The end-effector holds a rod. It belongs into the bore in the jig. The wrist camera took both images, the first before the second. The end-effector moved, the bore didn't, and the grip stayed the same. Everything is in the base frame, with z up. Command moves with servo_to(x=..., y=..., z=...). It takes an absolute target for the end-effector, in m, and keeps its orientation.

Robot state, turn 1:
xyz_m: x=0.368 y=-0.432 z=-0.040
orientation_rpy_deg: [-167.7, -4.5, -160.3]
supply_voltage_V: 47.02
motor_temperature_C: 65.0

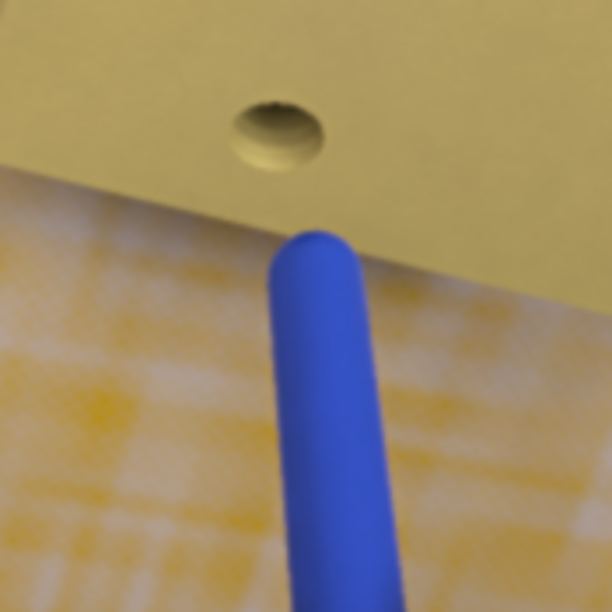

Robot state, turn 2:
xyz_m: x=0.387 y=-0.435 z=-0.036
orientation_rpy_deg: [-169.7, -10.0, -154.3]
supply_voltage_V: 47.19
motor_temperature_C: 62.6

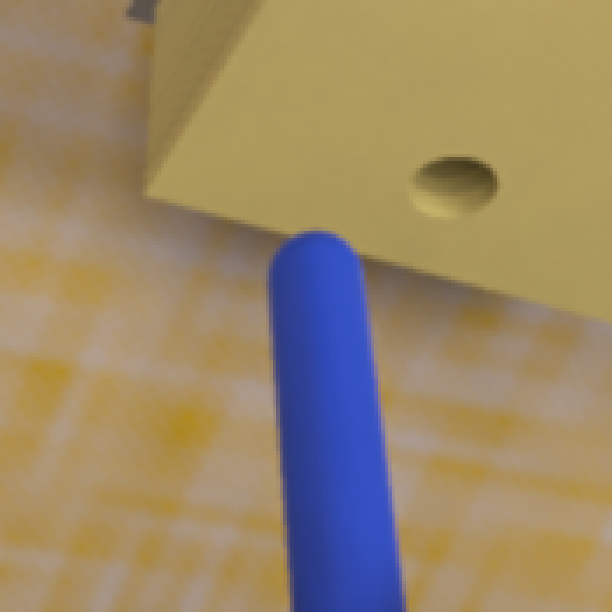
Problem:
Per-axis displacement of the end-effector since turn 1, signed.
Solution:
x=0.019 y=-0.003 z=0.004
